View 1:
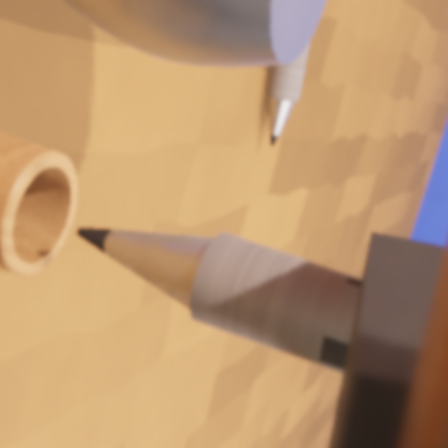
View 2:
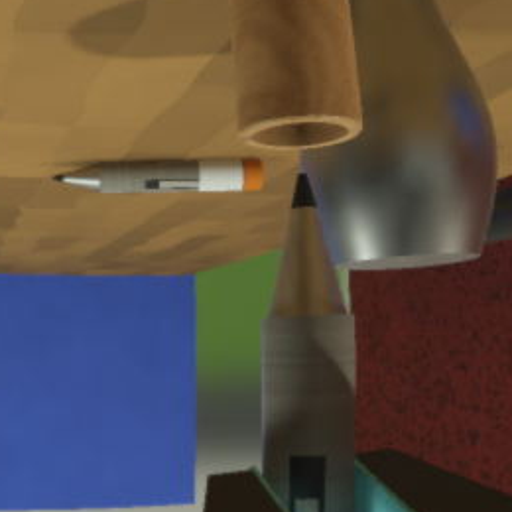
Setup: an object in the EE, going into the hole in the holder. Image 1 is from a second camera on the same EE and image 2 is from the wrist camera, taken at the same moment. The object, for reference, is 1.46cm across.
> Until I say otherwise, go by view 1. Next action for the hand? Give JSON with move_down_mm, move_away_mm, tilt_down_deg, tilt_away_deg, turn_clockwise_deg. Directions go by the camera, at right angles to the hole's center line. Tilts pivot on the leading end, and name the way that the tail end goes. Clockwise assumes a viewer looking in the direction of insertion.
{"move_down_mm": -0.5, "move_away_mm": 0.3, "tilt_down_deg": 0, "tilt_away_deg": 0, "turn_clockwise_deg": 0}
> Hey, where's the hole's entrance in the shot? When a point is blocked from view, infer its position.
(43, 215)
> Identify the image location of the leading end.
(78, 231)
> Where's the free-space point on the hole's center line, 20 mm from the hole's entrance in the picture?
(158, 256)
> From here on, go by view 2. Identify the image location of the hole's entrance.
(300, 135)
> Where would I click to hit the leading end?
(302, 174)
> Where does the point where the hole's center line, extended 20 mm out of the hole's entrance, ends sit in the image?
(307, 258)
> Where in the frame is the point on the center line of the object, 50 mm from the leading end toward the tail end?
(307, 490)
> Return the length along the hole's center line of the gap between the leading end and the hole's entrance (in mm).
6.5 mm
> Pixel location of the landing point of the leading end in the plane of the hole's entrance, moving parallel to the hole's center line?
(299, 134)
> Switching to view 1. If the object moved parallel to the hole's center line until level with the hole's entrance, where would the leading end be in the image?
(41, 217)
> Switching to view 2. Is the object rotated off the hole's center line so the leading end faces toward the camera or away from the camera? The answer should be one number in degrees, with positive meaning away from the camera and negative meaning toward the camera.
0
